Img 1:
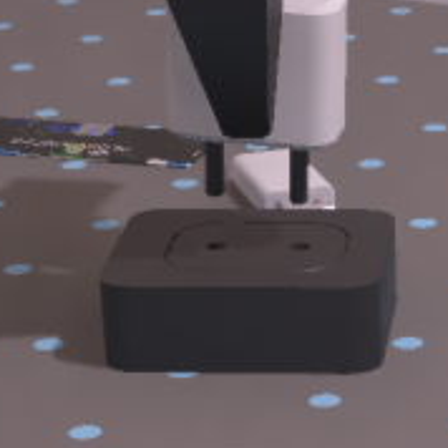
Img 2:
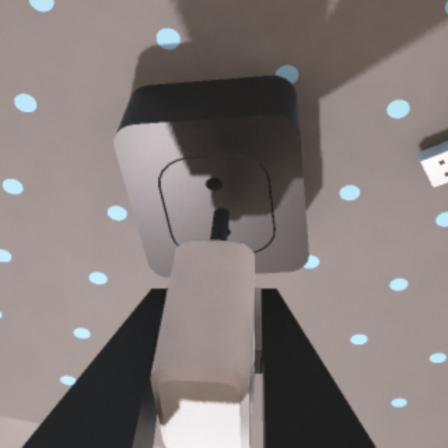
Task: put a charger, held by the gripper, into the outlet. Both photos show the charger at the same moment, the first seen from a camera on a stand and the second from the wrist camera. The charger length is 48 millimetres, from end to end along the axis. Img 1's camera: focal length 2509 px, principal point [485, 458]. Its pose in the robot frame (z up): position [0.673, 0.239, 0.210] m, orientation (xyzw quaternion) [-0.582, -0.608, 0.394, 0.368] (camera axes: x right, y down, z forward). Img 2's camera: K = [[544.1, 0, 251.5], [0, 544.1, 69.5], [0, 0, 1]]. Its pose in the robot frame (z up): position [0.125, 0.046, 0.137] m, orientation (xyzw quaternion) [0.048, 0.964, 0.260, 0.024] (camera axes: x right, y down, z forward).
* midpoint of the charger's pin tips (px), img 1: [256, 198]
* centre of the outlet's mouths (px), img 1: [257, 246]
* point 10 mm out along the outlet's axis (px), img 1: [255, 203]
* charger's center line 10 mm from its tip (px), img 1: [256, 155]
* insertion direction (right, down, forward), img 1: [0.01, 0.91, 0.42]
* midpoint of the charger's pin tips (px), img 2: [223, 235]
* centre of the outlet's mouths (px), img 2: [218, 208]
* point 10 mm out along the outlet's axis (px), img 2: [215, 234]
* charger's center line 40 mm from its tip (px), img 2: [206, 385]
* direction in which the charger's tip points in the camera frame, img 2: [0.05, -0.55, 0.83]
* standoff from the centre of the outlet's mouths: 10.5 mm
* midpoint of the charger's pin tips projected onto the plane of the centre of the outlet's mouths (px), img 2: [225, 208]
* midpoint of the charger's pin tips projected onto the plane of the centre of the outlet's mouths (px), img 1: [259, 243]
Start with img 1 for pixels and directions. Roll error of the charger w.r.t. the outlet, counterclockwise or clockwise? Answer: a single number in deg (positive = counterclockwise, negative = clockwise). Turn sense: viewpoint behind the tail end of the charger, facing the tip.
-6.0
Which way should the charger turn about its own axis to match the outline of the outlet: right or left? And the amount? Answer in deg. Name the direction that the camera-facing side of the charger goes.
right, 6.0°
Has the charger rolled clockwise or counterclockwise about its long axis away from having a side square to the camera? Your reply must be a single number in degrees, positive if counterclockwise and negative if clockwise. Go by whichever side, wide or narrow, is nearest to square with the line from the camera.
-13.5
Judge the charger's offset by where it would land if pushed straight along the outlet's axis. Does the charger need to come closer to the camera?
Yes.
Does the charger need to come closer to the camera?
Yes.
